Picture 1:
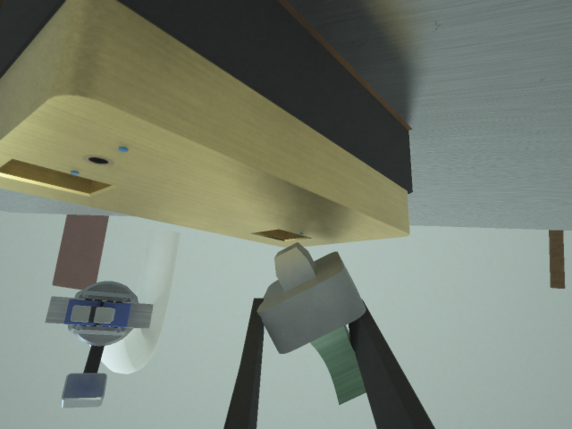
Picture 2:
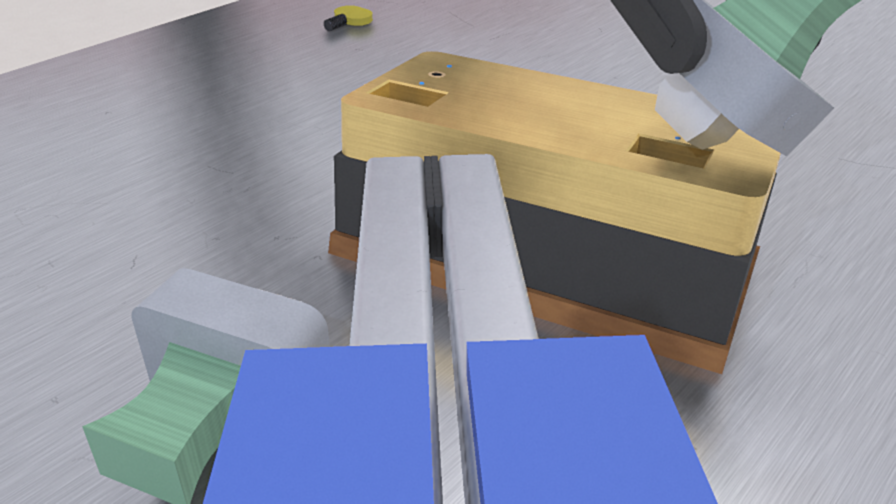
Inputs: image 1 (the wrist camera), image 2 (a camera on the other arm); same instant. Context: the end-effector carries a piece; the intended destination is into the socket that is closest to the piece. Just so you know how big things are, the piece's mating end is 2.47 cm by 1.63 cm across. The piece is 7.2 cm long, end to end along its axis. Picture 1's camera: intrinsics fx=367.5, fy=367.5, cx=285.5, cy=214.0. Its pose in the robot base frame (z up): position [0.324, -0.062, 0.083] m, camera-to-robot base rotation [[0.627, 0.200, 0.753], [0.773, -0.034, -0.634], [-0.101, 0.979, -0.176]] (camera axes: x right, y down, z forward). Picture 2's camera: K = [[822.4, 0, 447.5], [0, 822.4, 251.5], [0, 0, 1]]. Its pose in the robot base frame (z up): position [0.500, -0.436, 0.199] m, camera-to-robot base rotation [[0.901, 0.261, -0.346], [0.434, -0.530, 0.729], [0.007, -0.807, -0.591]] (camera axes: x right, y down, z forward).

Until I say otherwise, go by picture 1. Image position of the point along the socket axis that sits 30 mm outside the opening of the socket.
[280, 297]
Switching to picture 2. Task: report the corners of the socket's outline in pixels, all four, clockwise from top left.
[640, 134], [712, 149], [703, 167], [627, 150]
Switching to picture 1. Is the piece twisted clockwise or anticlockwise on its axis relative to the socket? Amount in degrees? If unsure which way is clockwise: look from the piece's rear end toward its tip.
30.5 degrees clockwise
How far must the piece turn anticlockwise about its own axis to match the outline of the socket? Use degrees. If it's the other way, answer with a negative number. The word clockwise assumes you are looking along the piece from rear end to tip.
30.5
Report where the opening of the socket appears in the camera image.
[281, 235]
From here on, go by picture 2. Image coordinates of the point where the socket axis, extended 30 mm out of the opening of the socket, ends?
[688, 65]
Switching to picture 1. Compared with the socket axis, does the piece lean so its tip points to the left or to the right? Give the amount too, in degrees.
29.1 degrees left
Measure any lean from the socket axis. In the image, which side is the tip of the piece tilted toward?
Left
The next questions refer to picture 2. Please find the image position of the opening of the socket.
[670, 150]
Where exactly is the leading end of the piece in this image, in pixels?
[678, 129]
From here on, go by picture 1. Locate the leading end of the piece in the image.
[286, 249]
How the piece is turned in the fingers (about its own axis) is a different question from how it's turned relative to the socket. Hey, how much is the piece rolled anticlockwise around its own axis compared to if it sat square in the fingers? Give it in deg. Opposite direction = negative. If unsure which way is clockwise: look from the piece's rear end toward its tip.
5.7
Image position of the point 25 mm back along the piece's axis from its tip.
[310, 294]
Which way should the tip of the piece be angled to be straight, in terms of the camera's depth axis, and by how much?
Away from the camera, 14.7°
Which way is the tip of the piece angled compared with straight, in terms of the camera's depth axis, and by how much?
Toward the camera, 14.7°
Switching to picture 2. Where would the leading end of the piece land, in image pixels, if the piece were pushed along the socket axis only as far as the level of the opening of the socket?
[674, 148]
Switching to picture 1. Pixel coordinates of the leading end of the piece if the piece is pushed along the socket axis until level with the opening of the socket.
[286, 235]
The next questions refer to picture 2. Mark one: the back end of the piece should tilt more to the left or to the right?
left
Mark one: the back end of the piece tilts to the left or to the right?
right
